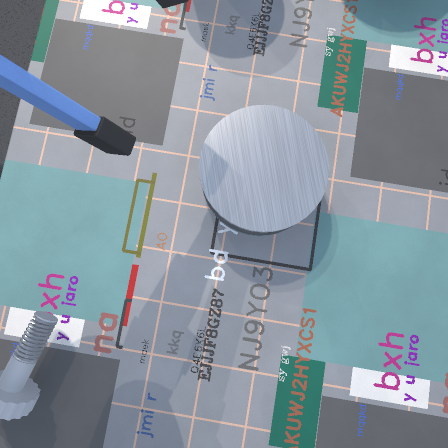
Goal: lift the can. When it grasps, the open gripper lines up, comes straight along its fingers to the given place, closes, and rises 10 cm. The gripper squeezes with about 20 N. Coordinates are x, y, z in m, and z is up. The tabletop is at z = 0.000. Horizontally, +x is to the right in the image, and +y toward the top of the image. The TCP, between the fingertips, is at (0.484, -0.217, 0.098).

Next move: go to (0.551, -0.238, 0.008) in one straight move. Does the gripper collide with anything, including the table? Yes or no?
Yes
